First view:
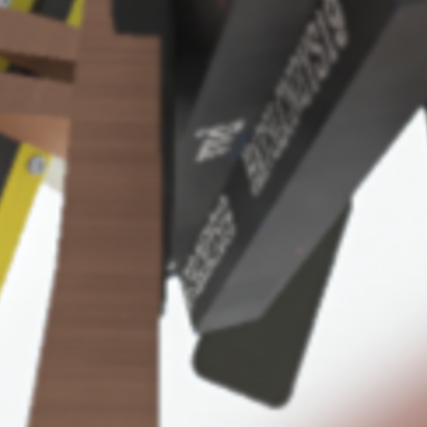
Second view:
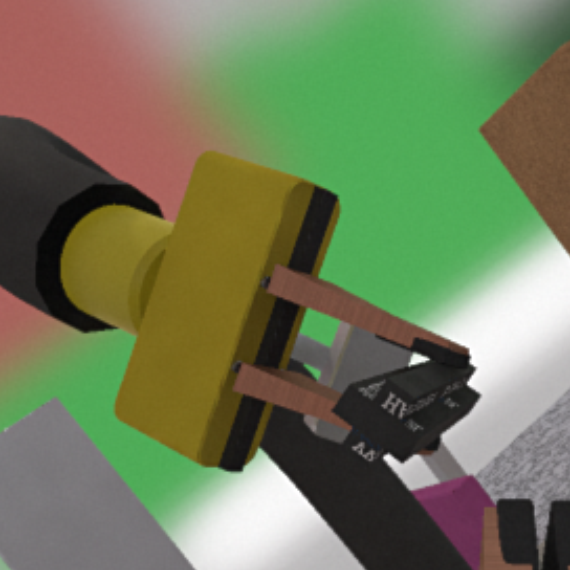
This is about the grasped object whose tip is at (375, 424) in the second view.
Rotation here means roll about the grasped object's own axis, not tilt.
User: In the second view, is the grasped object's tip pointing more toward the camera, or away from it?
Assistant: toward

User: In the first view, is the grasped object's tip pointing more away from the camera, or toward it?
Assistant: away

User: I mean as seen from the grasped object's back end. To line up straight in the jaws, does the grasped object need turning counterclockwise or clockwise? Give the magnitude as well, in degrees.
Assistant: clockwise, 16 degrees
